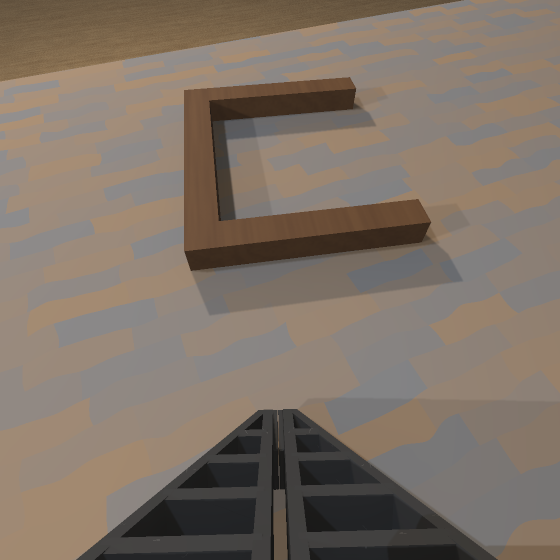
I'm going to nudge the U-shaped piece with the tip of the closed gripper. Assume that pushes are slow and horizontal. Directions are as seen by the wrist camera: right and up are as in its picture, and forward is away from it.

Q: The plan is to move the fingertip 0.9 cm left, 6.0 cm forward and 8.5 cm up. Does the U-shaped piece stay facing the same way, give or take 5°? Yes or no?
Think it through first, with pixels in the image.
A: The push goes from [278, 426] to [260, 204].
In the image, it goes mostly up.
The center of mass is at [258, 157].
The push's line passes through the center of mass.
Pushing up, through the center of mass, slides it with almost no turn.
Answer: Yes
